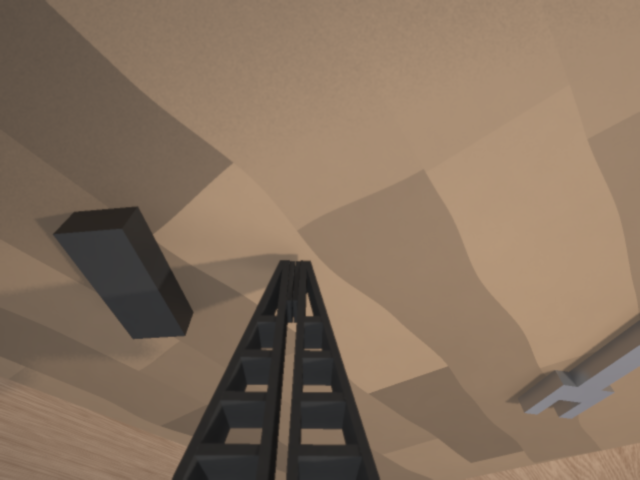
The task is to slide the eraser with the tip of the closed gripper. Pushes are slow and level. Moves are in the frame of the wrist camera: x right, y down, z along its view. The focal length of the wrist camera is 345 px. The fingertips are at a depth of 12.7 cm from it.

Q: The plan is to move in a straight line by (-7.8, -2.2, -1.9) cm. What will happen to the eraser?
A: It slides, and turns counterclockwise by about 40° (seen from above).
